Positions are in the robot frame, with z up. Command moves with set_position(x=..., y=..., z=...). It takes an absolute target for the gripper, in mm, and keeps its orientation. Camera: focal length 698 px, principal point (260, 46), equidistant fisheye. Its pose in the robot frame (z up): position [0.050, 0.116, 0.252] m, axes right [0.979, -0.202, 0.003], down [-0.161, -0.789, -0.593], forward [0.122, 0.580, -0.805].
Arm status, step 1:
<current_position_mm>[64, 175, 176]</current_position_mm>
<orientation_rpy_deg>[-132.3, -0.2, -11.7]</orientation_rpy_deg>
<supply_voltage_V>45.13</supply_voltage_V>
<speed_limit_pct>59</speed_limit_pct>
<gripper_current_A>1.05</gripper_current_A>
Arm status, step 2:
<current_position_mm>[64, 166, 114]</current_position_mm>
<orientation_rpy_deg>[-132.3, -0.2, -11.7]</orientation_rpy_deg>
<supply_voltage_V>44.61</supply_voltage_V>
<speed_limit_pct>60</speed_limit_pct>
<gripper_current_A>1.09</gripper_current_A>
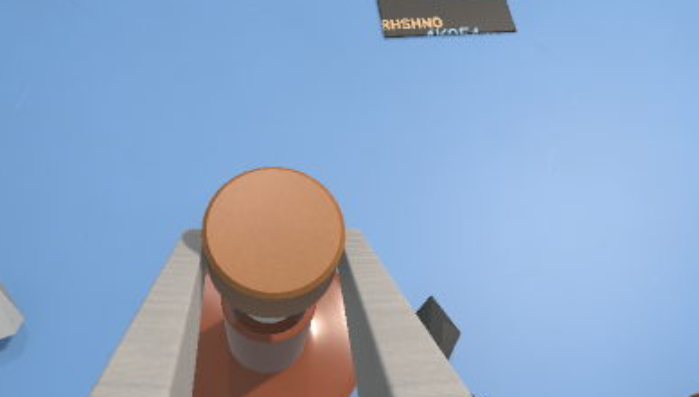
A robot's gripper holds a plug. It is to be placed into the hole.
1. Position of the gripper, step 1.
[64, 175, 176]
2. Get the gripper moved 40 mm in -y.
set_position(x=64, y=126, z=114)
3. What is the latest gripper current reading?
1.09 A
